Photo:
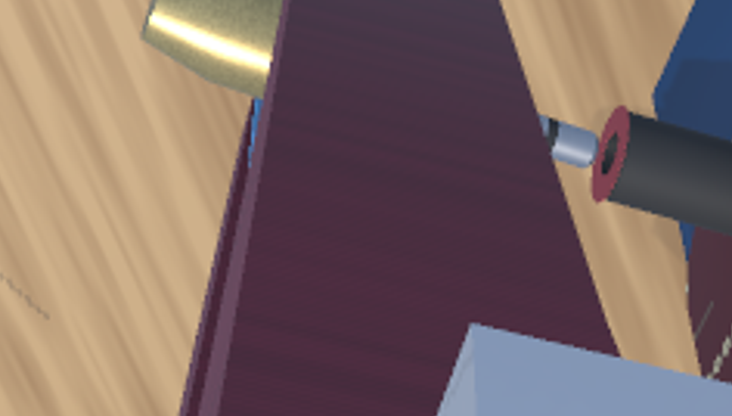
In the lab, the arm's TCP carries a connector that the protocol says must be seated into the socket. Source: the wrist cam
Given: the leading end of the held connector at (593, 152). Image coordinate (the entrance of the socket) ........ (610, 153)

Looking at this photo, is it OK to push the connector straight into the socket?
No. Swing the connector's rear end 2° toward the bottom of the picture, pivoting on its tip. Then push it straight in.
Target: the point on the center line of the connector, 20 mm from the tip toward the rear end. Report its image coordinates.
(390, 84)
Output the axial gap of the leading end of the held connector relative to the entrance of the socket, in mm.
1.6
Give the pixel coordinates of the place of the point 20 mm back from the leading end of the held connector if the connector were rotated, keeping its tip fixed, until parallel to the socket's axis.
(386, 93)
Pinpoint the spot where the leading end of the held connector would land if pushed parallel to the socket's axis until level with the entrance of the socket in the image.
(610, 157)
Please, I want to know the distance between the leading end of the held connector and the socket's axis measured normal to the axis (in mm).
0.5
